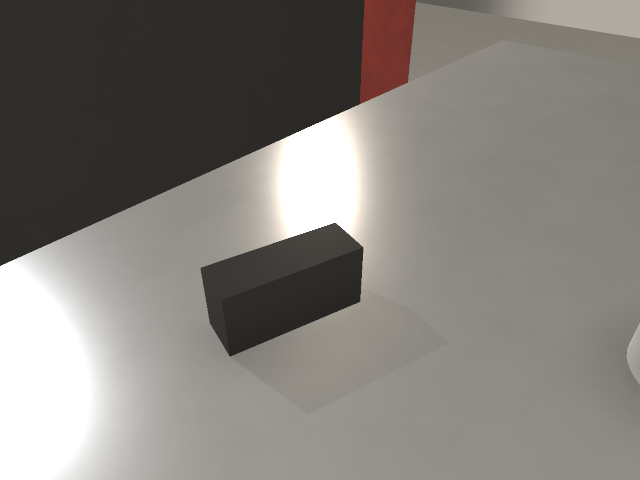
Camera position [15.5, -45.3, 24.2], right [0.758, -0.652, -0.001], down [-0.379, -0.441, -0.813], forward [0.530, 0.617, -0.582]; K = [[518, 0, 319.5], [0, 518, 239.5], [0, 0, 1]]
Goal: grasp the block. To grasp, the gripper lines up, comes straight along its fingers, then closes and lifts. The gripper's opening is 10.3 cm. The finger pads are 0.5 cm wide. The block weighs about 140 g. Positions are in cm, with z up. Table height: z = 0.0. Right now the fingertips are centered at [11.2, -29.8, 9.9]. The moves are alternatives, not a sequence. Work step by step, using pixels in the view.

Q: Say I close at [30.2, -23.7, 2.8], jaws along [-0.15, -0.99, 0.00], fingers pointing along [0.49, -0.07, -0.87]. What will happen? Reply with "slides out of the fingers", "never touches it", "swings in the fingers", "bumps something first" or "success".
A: Open fingertips: [241, 236] and [317, 323]
Their height above the table: 2.8 cm
Way in: clear.
The fingers overlap it by 2.3 cm from their tips.
Width at the pads: 3.3 cm
Once gripped, the pads press on it head-on.
Weight: about 140 g
Center of mass: [285, 285]
The pads can hold that.
Answer: success

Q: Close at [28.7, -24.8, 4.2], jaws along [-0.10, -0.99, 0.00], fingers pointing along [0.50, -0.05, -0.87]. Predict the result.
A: Open fingertips: [225, 236] and [311, 326]
Their height above the table: 4.2 cm
Way in: clear.
The fingers overlap it by 0.7 cm from their tips.
Width at the pads: 3.3 cm
Once gripped, the pads press on it head-on.
Weight: about 140 g
Center of mass: [285, 285]
The pads can hold that.
Answer: It's held firmly, and lifts cleanly.

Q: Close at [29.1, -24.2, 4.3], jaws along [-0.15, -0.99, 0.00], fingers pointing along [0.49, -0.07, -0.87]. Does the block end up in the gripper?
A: Open fingertips: [229, 227] and [307, 317]
Their height above the table: 4.3 cm
Way in: clear.
The fingers overlap it by 0.5 cm from their tips.
Width at the pads: 3.3 cm
Once gripped, the pads press on it head-on.
Weight: about 140 g
Center of mass: [285, 285]
The pads can hold that.
Answer: Yes.

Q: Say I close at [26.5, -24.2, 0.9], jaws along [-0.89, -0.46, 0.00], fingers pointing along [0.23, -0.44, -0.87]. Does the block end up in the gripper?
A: Open fingertips: [187, 389] and [270, 278]
Their height above the table: 0.9 cm
Way in: clear.
The fingers overlap it by 4.3 cm from their tips.
They meet a corner or a slope.
That's too steep for friction to hold.
Answer: No.
